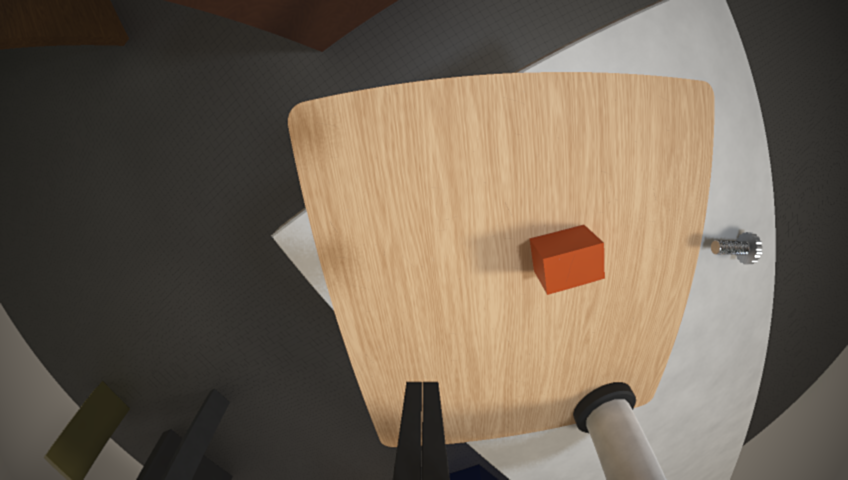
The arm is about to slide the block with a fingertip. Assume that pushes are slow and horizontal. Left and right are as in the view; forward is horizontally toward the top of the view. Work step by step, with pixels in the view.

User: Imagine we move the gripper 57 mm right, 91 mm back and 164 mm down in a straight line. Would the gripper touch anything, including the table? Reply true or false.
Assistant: Path of the gripper's tip: (422, 391) to (489, 318)
Height above the table: 198 mm to 35 mm
Nothing is in the way.
Answer: false
